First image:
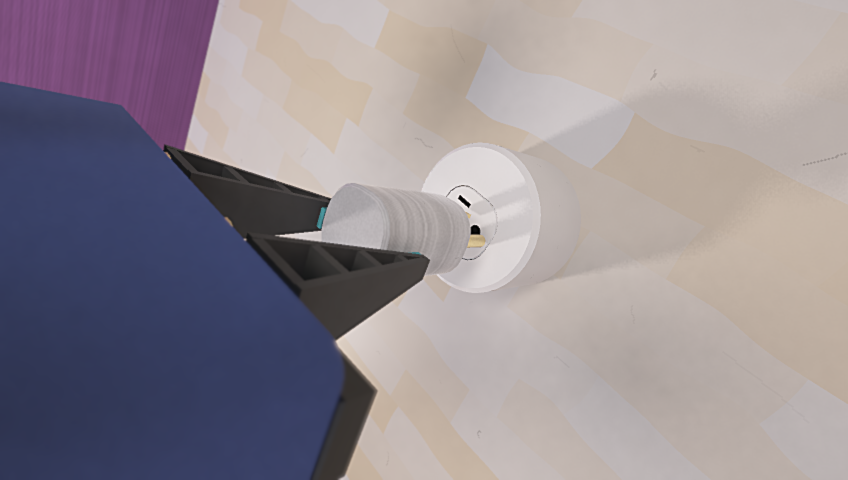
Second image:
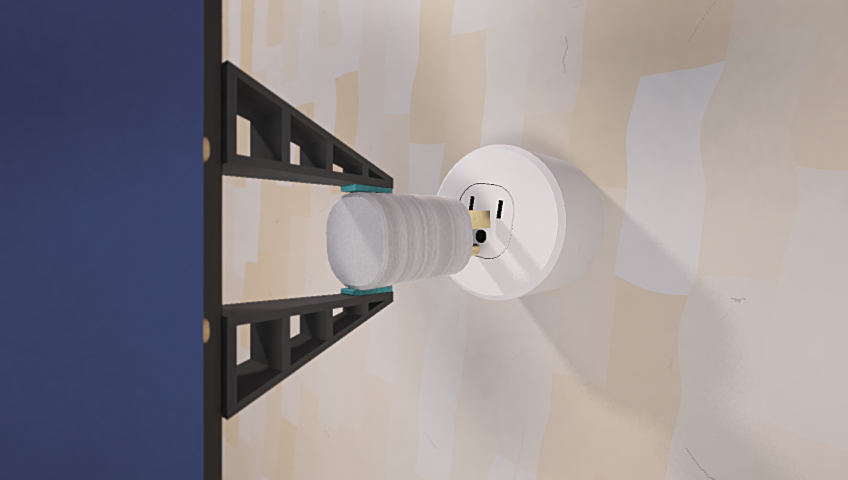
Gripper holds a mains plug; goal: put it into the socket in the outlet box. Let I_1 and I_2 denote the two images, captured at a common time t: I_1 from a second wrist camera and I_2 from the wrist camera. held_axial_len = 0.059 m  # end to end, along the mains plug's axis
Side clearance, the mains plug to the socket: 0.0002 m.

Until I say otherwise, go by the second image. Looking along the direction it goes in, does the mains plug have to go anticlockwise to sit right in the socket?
No
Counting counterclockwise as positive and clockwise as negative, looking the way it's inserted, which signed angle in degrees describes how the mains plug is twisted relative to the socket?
11°
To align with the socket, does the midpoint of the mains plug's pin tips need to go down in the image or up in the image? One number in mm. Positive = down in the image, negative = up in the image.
-4.9
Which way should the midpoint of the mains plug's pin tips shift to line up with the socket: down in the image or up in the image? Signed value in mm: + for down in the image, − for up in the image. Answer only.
-4.9
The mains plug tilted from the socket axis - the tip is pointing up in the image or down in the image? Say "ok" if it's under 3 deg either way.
ok
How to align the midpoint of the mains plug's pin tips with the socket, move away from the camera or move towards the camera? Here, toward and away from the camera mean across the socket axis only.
Towards
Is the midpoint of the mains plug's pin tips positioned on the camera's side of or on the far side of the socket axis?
Far side
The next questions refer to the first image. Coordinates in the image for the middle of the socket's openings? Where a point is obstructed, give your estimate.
(464, 222)
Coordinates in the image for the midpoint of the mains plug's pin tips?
(468, 233)
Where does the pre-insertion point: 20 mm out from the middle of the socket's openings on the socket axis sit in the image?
(431, 220)
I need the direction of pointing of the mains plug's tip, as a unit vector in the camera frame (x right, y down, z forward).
[0.63, 0.00, 0.77]
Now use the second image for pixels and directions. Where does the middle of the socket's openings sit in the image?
(483, 220)
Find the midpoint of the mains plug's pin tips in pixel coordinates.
(474, 233)
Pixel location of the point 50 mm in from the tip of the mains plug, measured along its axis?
(376, 239)
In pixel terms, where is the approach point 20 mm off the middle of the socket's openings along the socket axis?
(449, 219)
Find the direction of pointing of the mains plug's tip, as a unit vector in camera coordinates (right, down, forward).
[0.66, -0.05, 0.75]
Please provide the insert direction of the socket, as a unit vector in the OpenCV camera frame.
[0.67, -0.01, 0.75]
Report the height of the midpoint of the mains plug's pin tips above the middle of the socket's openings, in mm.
1.8 mm
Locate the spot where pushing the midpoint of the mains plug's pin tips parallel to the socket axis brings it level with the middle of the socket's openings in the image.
(477, 233)
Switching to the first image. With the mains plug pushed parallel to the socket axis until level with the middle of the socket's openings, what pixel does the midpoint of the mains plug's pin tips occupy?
(471, 233)
